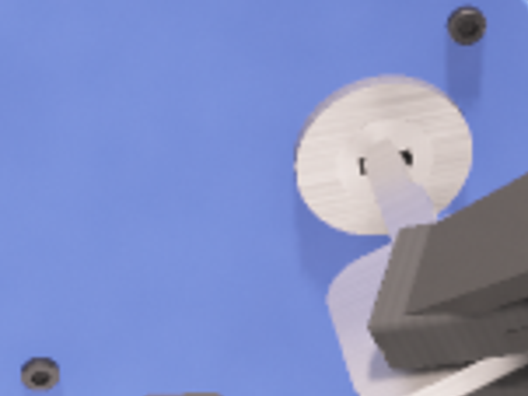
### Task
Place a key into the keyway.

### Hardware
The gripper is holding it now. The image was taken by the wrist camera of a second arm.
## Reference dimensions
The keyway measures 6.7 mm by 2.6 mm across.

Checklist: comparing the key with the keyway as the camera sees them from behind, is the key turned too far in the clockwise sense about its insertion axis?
No
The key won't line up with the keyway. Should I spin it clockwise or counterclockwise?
Spin it 18° clockwise.
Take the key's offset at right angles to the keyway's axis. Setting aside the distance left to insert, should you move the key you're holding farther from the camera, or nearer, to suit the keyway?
Farther
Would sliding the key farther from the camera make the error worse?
No
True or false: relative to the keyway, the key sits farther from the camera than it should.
False
